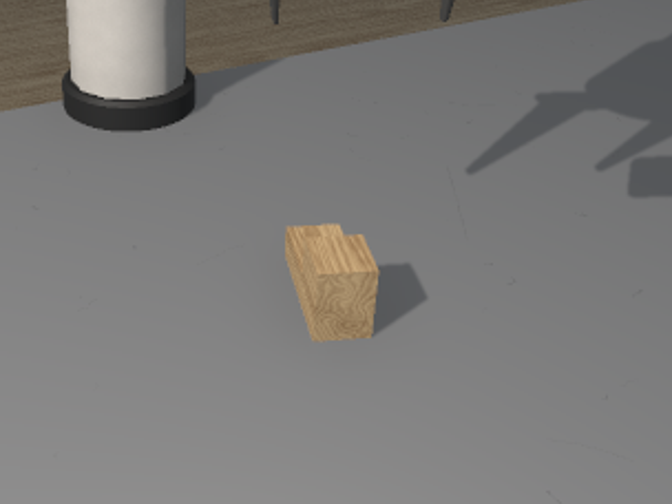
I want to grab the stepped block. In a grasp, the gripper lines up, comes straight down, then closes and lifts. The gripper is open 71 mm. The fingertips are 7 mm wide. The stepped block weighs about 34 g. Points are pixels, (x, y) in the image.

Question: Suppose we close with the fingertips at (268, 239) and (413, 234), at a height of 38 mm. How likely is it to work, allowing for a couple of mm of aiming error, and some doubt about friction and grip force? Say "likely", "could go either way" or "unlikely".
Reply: could go either way
